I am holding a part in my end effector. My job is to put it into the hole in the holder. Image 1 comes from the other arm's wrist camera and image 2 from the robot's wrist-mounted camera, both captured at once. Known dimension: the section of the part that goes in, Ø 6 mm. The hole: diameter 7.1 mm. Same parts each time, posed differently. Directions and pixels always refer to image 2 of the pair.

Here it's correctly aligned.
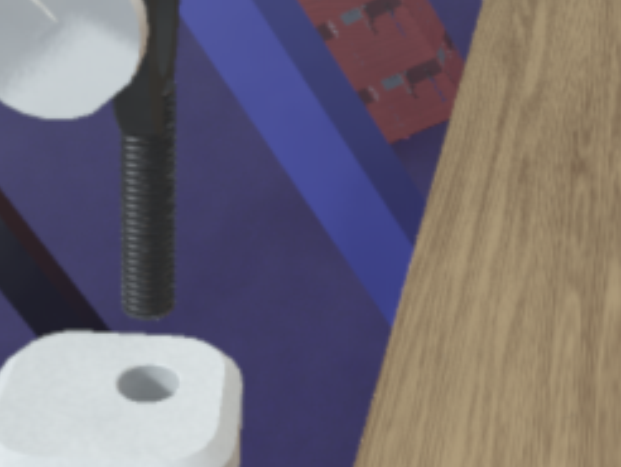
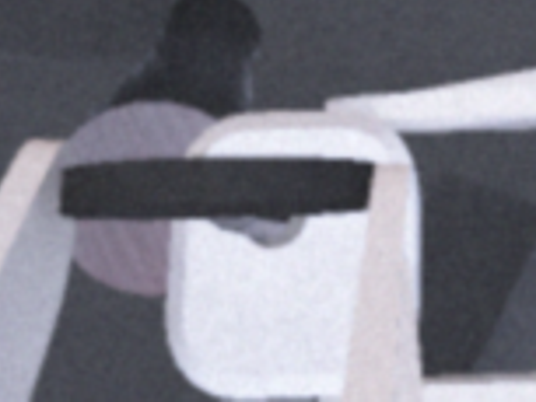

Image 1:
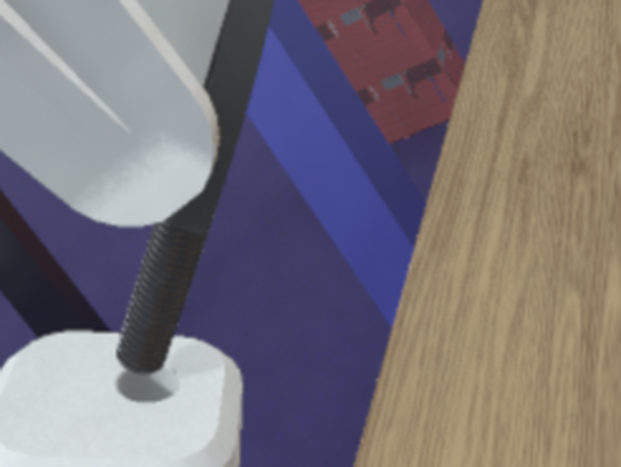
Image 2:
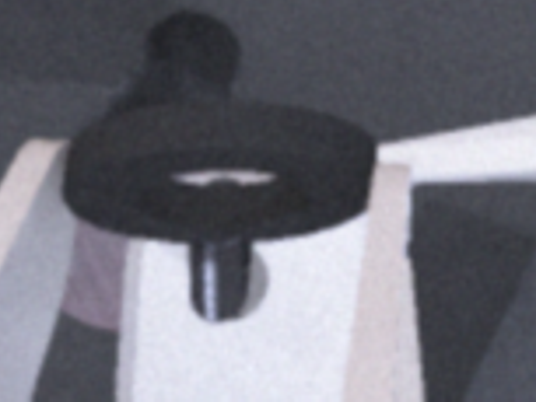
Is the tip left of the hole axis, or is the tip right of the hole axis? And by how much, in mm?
Left, 0.9 mm
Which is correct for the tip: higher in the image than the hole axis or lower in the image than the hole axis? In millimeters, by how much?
Lower, 1.1 mm
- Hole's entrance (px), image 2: x=232, y=281

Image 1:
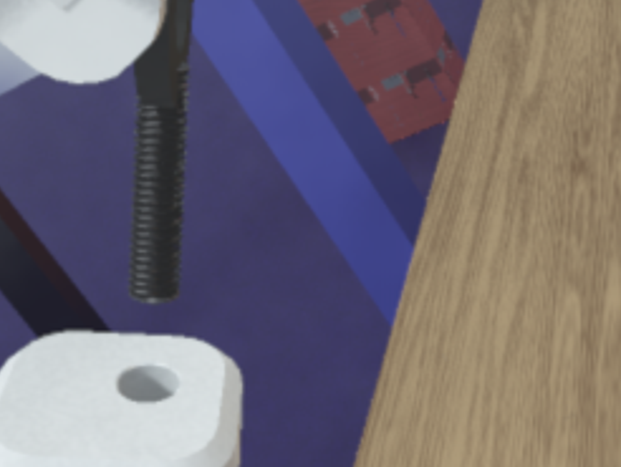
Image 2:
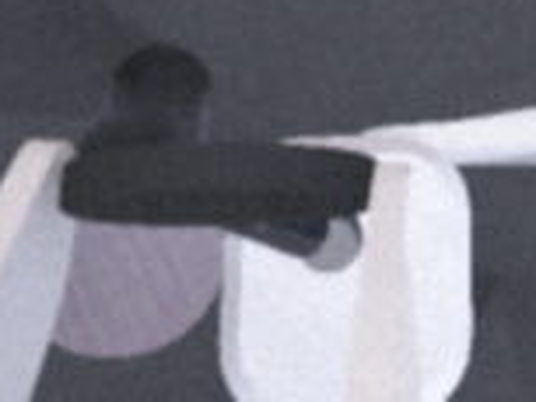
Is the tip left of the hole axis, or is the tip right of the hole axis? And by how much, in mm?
Left, 2.9 mm
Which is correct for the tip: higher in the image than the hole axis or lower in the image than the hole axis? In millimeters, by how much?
Higher, 0.1 mm
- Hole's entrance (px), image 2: x=329, y=237
